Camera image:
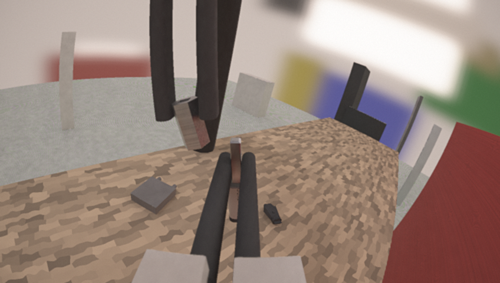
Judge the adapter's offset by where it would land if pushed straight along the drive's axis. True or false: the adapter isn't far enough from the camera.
True

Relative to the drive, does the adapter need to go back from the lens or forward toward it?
Back from the lens, 5 mm.

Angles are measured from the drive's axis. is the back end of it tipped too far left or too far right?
left

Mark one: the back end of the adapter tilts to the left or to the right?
left

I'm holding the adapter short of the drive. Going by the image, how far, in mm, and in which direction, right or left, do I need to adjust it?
22 mm, right

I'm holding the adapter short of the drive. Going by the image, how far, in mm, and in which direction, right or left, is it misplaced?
22 mm, left

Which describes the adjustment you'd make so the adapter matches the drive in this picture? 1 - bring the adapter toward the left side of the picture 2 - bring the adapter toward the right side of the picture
2
